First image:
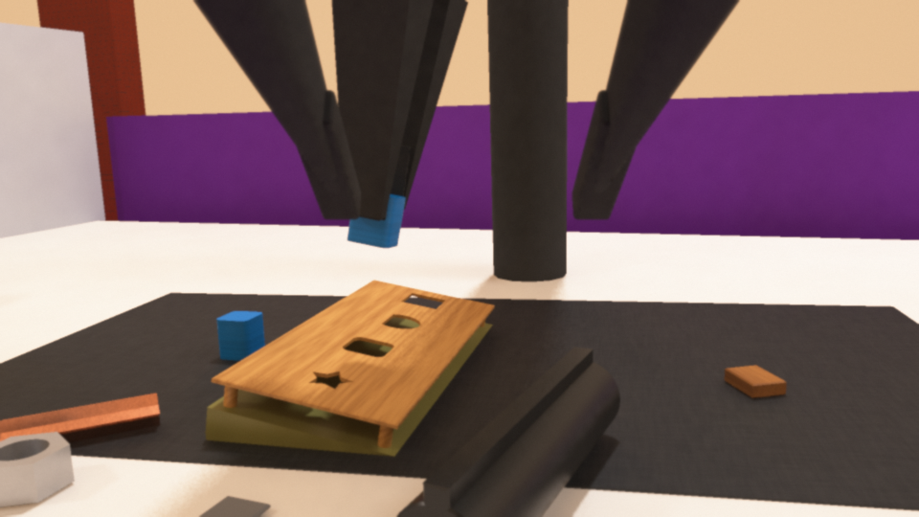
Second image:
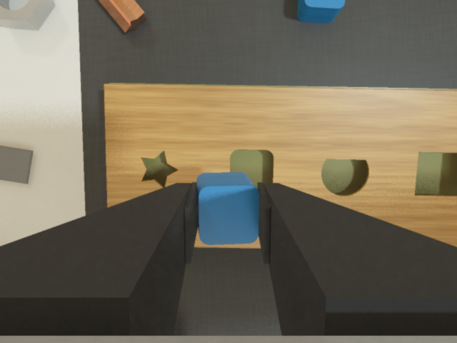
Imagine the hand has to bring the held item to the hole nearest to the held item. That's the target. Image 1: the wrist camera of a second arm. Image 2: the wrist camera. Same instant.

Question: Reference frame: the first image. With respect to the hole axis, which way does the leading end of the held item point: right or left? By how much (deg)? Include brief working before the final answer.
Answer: Leading end at (372, 243)
10 mm back along its center line: (376, 219)
If it were straight, that would be at (375, 219)
The difference has a component of 0.9 px right
At about 2.43 px/mm, that's 0.9 / 2.43 = 0.4 mm
Its rear end leans asin(0.4 / 10) = 2° that way, so its leading end points left
=> Left, 2°
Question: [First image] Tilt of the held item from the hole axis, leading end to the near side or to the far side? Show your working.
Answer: Leading end at (372, 243)
10 mm back along its center line: (376, 219)
If it were straight, that would be at (375, 219)
The difference has a component of 0.4 px to the far side
At about 0.47 px/mm, that's 0.4 / 0.47 = 0.9 mm
Its rear end leans asin(0.9 / 10) = 5° that way, so its leading end points to the near side
=> Near side
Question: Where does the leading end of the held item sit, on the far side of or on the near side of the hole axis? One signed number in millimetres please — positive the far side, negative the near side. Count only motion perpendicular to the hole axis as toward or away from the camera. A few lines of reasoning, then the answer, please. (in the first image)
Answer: Leading end at (372, 243), hole at (368, 346)
Gap along the axis ≈ 50.3 mm
Pushed straight in, it lands at (358, 355)
Its miss has a component of 9.9 px to the near side
Scale that way ≈ 0.83 px/mm
Offset = 9.9 / 0.83 = 11.9 mm
=> -11.9
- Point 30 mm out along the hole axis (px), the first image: (376, 282)
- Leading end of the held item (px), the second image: (222, 198)
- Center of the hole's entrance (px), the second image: (251, 171)
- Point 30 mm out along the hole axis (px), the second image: (255, 185)
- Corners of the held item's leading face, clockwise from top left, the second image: (195, 172), (249, 171), (248, 222), (196, 224)
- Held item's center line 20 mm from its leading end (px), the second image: (228, 214)
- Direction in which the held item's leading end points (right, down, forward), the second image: [-0.10, -0.18, 0.98]
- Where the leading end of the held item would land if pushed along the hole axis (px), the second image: (223, 171)
